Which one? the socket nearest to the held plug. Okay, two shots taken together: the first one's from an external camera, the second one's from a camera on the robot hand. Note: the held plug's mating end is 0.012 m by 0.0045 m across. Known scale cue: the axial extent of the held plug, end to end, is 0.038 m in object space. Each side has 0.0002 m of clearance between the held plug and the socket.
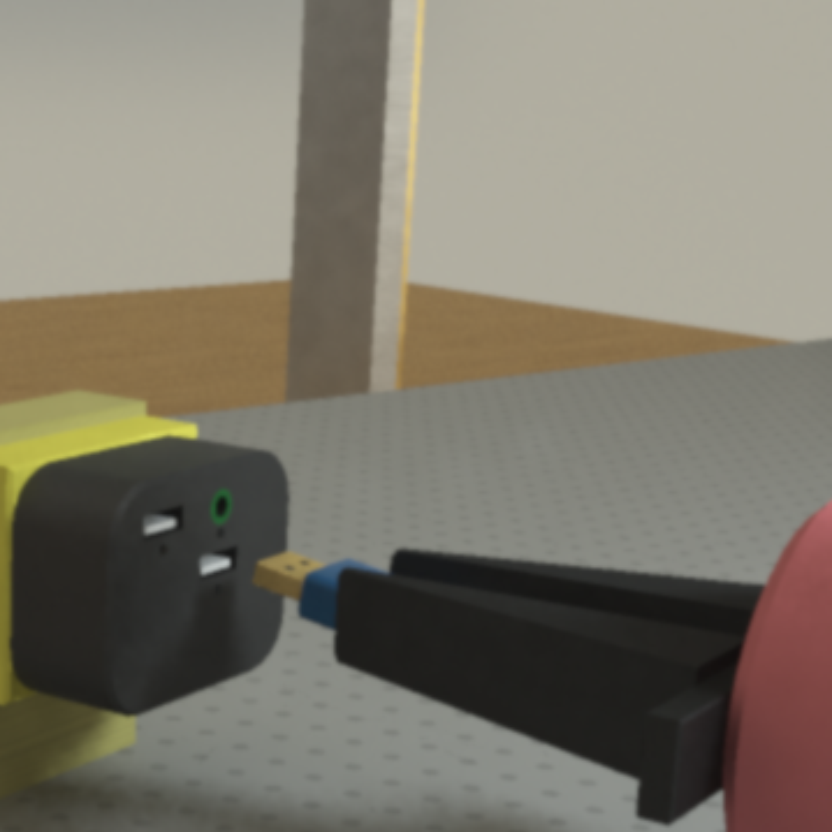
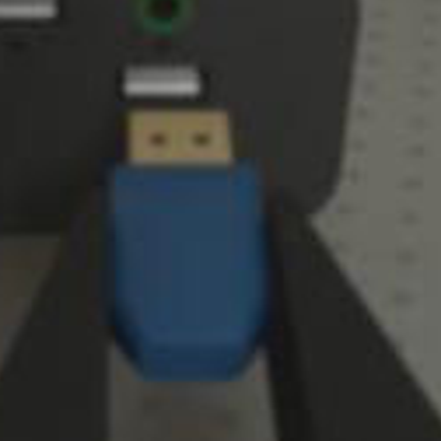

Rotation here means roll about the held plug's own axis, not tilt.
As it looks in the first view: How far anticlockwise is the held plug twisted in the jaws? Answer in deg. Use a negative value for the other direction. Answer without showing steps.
0.0
